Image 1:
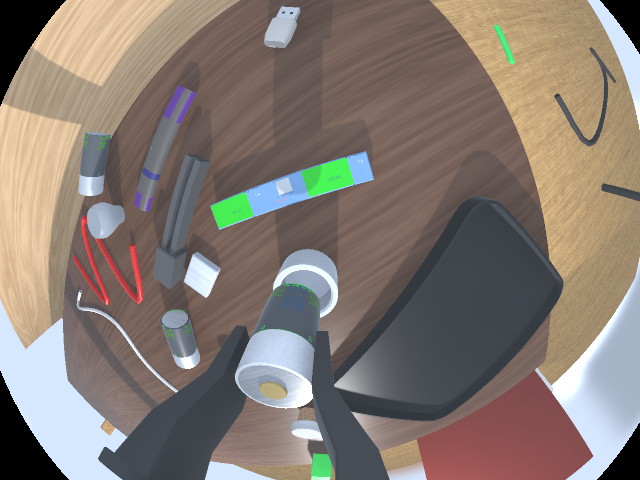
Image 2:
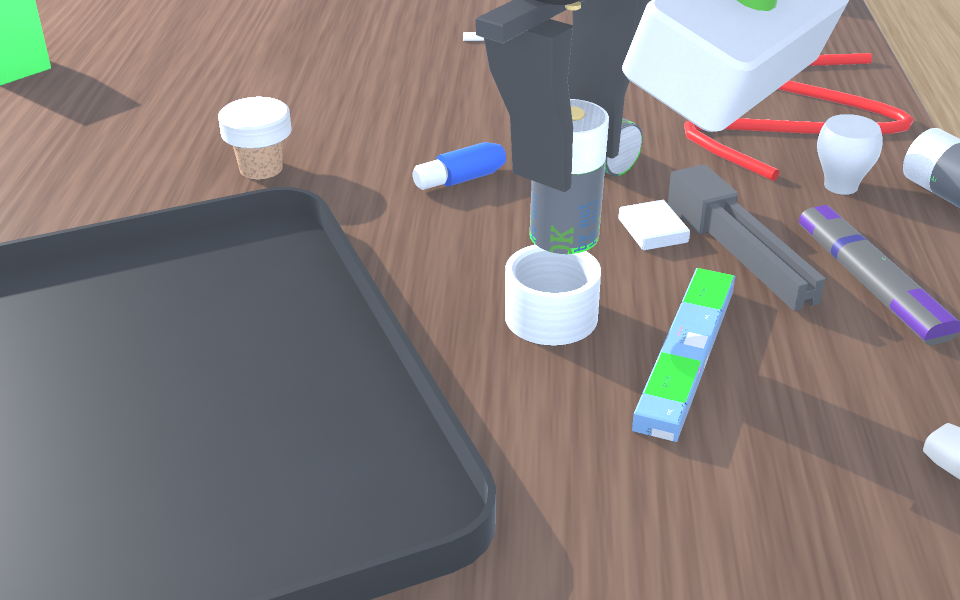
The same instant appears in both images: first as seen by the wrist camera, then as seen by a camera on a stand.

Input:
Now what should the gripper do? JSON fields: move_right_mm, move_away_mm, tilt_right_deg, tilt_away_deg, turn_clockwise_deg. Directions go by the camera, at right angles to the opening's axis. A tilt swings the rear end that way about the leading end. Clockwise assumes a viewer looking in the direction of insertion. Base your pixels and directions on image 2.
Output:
{"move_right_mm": -3.6, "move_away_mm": -2.1, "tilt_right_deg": -1, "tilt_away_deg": 1, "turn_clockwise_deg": 0}
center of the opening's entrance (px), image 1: (305, 294)
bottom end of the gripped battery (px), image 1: (294, 305)
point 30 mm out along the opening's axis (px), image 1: (297, 330)
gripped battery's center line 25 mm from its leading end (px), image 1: (285, 339)
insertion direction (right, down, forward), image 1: [0.00, -0.30, 0.95]
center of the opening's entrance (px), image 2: (553, 269)
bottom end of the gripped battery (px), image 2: (564, 235)
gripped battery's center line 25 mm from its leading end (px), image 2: (567, 177)
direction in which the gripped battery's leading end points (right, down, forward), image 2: [-0.01, 0.80, 0.60]
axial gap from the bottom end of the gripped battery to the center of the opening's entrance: 14.0 mm
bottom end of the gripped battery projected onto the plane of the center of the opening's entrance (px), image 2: (562, 266)
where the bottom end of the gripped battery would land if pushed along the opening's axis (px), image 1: (298, 291)
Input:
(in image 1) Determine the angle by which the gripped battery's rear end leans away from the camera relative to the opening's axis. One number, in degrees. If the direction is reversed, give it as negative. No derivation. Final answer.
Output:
-1
